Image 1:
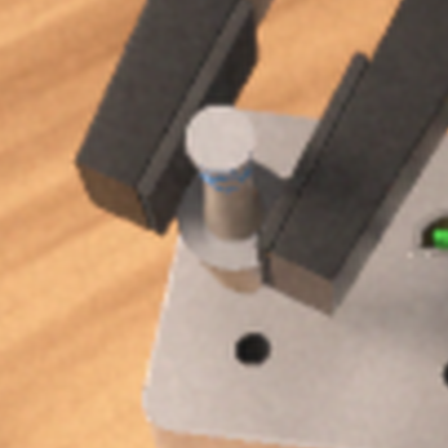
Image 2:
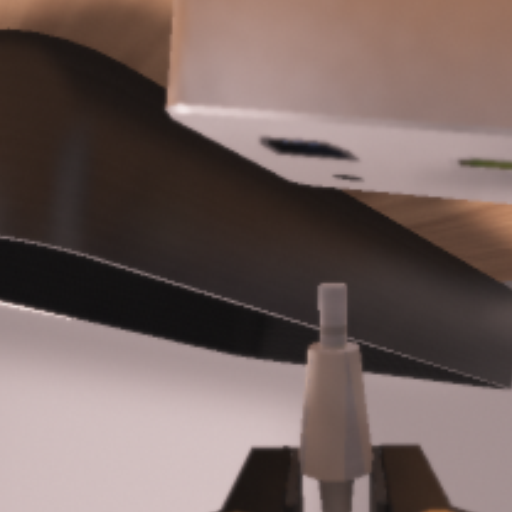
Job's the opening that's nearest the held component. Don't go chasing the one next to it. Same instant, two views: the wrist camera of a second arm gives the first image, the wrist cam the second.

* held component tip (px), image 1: (247, 279)
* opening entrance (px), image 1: (252, 349)
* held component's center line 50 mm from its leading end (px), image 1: (220, 141)
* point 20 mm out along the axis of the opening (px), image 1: (237, 272)
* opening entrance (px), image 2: (348, 177)
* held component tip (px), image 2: (332, 284)
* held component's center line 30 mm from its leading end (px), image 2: (336, 484)
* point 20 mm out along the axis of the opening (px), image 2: (330, 326)
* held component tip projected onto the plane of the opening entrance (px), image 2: (345, 175)
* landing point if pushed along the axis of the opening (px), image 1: (257, 334)

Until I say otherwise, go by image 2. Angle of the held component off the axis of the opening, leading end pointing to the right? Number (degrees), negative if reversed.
-8

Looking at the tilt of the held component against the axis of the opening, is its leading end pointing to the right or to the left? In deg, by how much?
left, 8°

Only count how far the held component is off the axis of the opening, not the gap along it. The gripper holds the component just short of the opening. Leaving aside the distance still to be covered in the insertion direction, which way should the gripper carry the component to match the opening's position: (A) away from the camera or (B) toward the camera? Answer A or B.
A

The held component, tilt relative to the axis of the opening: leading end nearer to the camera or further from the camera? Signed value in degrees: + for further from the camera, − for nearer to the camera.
-10
